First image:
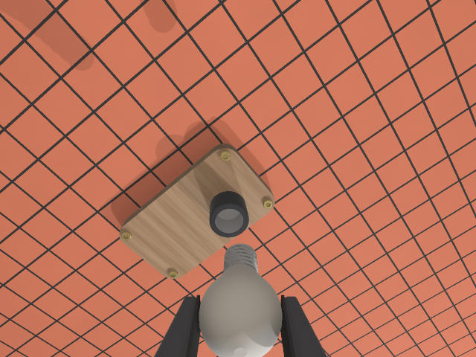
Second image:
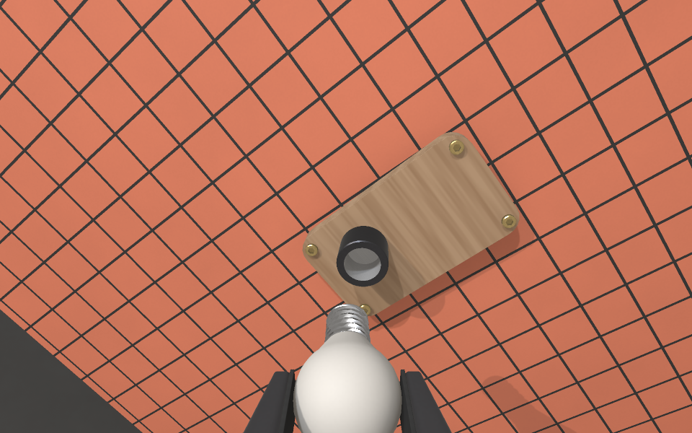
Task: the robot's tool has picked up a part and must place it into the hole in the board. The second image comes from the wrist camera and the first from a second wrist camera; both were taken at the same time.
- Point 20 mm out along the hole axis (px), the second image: (359,292)
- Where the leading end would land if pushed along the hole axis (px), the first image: (234,216)
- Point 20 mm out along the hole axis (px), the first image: (231,243)
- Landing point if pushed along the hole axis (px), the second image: (354,269)
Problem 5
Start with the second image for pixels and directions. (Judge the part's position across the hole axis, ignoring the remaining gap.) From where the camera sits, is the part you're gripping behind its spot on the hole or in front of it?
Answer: Behind
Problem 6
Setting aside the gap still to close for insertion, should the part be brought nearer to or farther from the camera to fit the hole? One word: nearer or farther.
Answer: nearer
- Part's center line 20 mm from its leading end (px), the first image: (240,290)
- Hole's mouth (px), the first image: (229,221)
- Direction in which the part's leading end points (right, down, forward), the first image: [0.00, -0.38, 0.93]
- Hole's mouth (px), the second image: (362,264)
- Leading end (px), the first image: (240,256)
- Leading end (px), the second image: (347,320)
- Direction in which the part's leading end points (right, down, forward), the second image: [0.00, -0.38, 0.93]
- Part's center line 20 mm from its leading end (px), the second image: (347,365)
